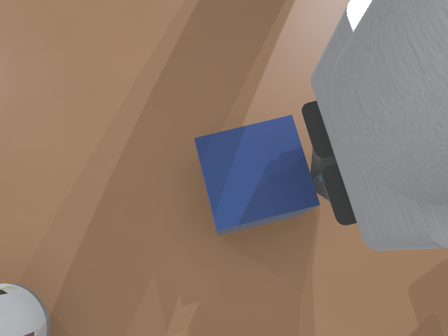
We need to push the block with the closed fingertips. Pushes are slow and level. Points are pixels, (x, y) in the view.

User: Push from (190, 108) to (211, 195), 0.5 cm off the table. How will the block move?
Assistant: It slides, and turns counterclockwise by about 50° (seen from above).
